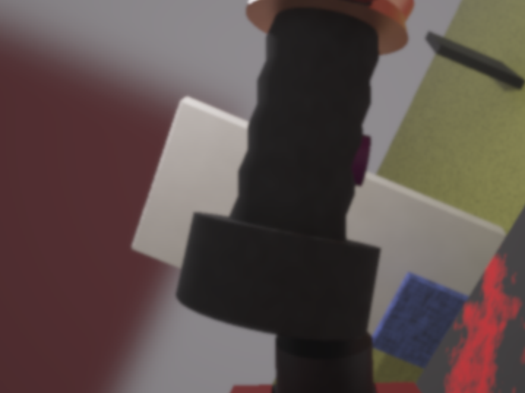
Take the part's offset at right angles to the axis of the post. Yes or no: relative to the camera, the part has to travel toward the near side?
No
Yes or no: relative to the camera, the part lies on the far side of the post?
No
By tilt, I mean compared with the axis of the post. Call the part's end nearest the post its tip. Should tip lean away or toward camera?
away
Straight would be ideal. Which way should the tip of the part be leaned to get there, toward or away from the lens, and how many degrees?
Away from the lens, 9°
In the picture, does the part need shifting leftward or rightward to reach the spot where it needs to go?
It needs shifting rightward.
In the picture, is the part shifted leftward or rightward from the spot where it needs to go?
It's shifted leftward.
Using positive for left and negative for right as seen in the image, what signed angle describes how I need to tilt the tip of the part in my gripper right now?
-12°
